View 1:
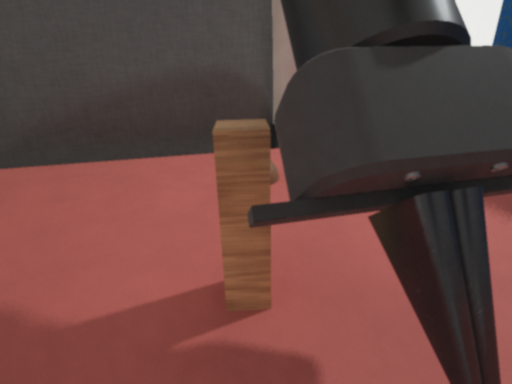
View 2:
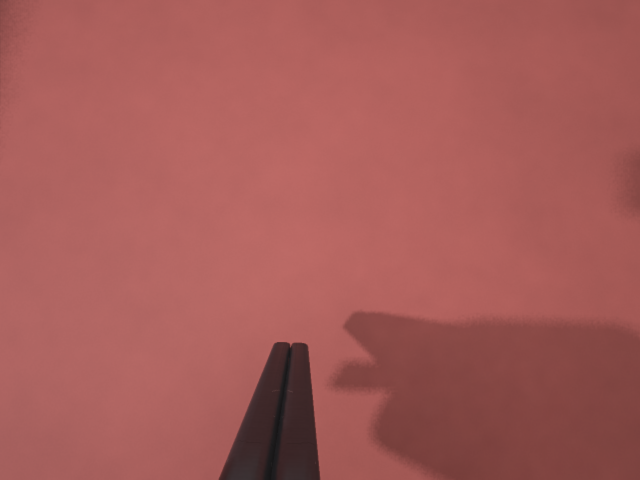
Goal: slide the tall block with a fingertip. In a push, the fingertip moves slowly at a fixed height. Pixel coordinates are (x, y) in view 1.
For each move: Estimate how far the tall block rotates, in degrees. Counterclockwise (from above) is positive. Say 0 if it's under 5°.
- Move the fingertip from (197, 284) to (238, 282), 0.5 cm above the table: -23
